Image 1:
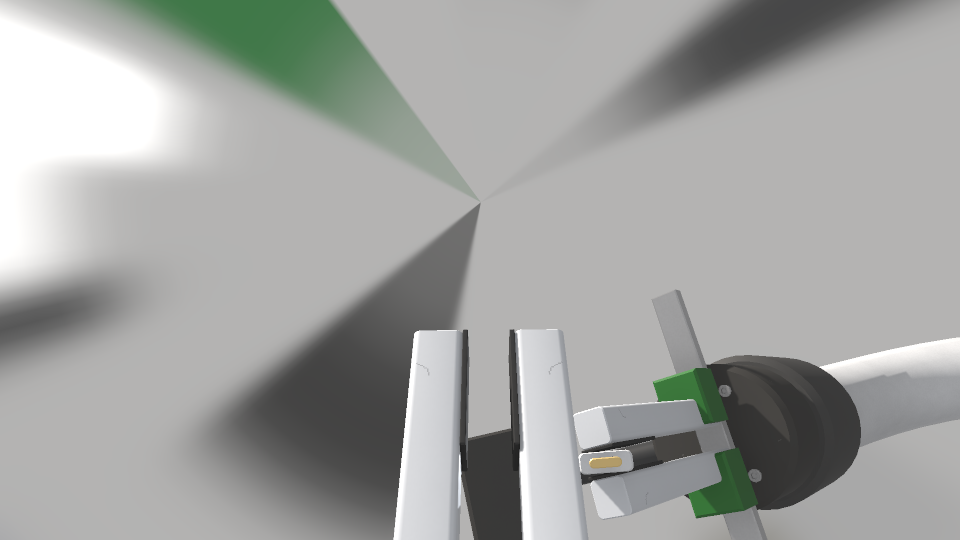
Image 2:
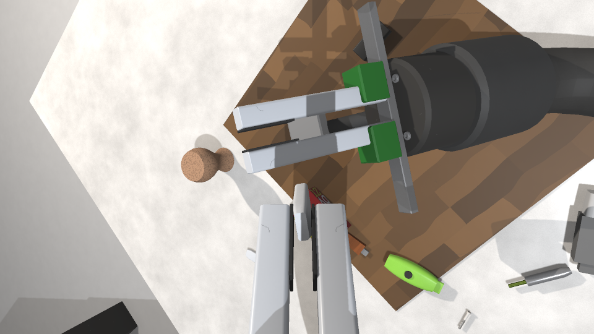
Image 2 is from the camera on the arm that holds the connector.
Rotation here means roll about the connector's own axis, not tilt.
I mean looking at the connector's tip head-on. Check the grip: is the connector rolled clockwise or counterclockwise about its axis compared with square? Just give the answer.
Clockwise
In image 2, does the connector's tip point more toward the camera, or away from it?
Away
